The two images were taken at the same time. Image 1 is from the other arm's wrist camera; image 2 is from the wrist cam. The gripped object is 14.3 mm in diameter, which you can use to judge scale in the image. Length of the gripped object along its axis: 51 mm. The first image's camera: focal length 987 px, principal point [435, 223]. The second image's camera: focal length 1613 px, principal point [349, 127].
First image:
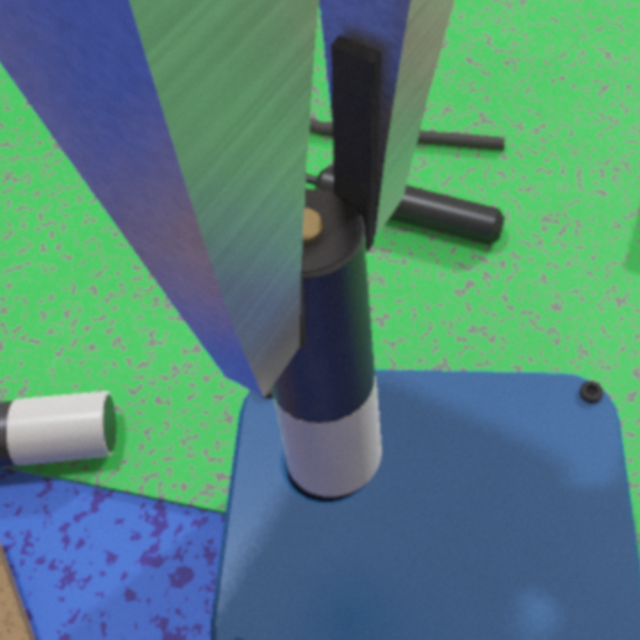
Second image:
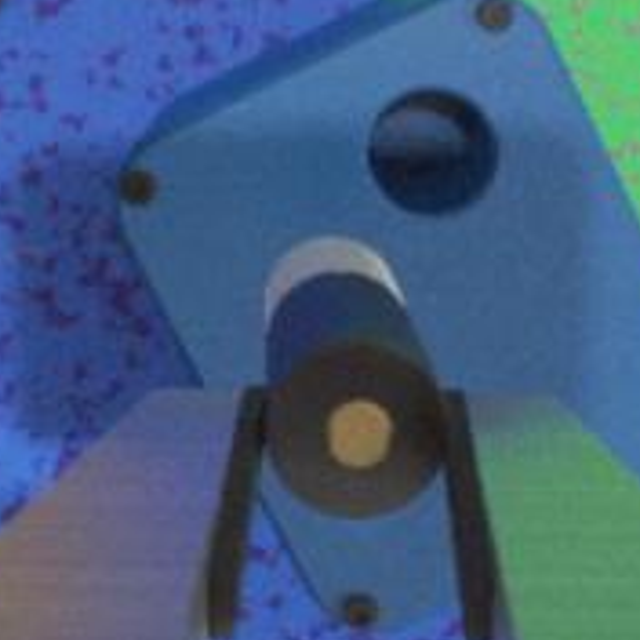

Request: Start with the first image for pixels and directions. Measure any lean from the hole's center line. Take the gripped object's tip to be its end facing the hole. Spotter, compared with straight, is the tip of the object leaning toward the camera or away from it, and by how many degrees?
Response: Toward the camera, 4°

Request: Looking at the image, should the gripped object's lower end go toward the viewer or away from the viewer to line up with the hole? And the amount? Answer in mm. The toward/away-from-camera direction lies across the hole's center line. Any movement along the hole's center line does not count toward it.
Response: away, 17 mm

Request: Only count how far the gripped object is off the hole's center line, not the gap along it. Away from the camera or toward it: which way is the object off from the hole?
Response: toward

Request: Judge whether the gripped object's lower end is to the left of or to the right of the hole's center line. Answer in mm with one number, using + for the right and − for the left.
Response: +1

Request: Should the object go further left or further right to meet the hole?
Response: left

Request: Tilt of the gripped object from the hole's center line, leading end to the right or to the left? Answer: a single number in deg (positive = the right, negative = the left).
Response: +2

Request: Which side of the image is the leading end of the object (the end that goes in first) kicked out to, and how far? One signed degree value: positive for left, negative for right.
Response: -2°
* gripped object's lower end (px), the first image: [334, 454]
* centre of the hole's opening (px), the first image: [327, 459]
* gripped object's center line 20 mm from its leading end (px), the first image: [323, 379]
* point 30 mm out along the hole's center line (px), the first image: [319, 376]
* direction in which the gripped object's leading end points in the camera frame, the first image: [0.00, 0.69, 0.73]
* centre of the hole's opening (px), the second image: [430, 153]
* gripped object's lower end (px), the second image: [330, 302]
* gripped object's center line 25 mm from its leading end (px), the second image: [342, 355]
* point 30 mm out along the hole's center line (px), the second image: [448, 199]
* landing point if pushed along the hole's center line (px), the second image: [328, 232]
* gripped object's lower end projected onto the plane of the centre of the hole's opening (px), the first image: [341, 543]
